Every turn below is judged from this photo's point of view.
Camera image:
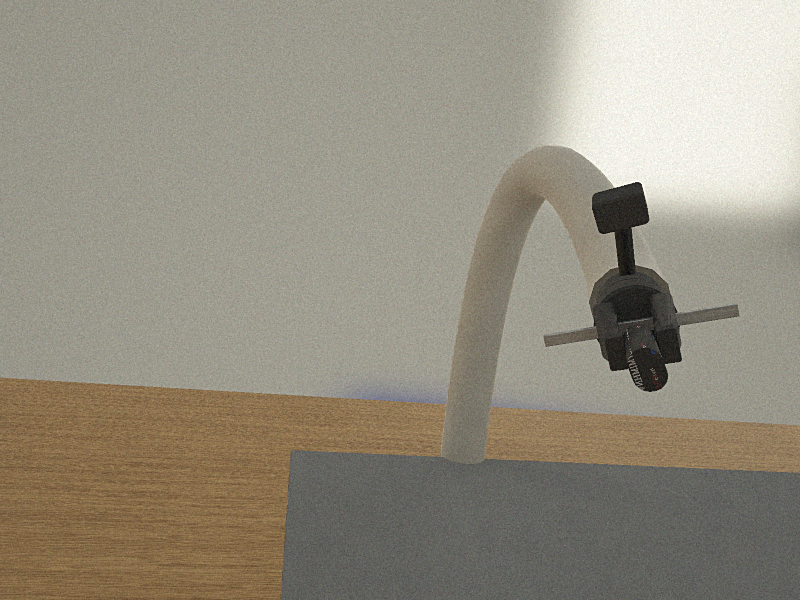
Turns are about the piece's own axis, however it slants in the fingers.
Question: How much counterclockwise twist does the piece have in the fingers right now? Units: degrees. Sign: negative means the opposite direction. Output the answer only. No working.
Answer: 8.7
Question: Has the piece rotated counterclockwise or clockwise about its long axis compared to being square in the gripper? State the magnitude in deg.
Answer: counterclockwise, 8.7°
